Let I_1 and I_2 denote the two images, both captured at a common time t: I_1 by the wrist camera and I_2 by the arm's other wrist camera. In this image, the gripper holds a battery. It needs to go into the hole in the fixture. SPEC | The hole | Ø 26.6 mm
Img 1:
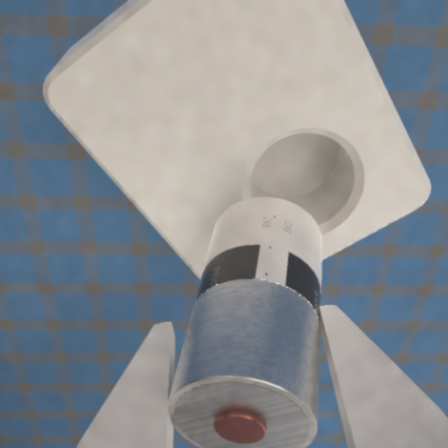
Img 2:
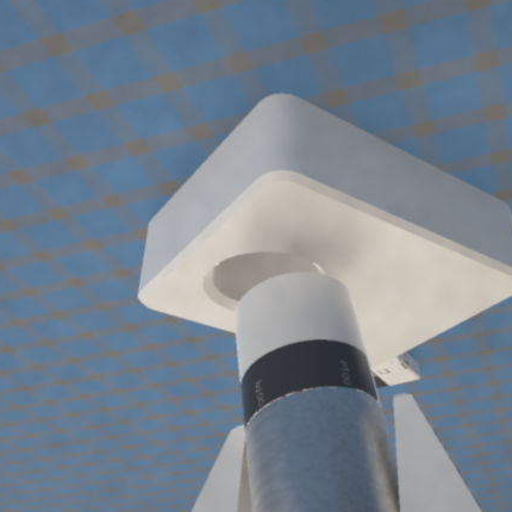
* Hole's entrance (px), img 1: x=303, y=187
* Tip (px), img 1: x=267, y=241
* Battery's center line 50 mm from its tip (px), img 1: x=240, y=423
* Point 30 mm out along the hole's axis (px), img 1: x=326, y=254
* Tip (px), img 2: x=294, y=310
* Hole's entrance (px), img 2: x=266, y=286
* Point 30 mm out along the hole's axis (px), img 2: x=264, y=410
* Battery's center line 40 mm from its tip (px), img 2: x=326, y=495
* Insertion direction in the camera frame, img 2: [-0.03, -0.78, 0.63]
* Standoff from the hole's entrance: 12.4 mm
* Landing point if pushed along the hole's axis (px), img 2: x=293, y=262
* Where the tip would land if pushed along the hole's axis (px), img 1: x=262, y=215
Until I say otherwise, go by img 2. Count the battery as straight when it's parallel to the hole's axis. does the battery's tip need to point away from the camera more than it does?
no
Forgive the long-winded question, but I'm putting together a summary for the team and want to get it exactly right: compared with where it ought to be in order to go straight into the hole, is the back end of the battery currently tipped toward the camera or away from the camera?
Toward
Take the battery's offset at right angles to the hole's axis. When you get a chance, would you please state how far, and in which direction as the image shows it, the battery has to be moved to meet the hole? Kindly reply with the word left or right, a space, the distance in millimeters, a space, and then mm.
left 6.3 mm
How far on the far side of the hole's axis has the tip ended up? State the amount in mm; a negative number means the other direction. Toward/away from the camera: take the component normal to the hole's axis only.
-10.9
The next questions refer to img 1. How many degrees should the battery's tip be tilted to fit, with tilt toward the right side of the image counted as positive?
-12°
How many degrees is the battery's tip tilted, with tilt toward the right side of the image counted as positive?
12°
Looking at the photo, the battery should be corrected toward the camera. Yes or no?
Yes
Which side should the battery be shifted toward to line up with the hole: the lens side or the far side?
the lens side
